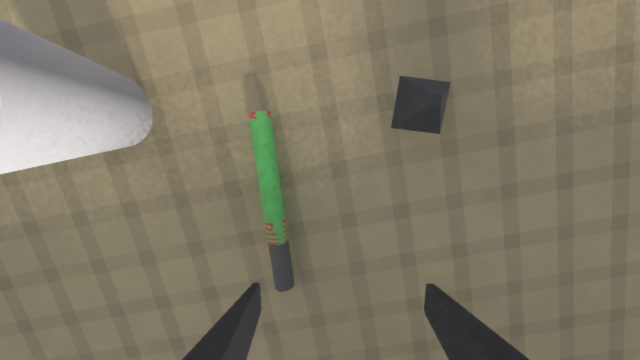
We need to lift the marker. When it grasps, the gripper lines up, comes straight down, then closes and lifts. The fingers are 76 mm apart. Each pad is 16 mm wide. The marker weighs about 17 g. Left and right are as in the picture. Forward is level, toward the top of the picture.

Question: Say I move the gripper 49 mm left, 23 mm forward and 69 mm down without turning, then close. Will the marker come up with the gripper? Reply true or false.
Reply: false

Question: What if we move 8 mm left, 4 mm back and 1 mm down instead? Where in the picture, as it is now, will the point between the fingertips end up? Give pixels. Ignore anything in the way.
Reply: (325, 302)

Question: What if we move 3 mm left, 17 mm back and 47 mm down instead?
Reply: (331, 274)

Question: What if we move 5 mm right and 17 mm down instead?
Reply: (349, 275)

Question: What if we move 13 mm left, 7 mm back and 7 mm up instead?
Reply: (313, 321)
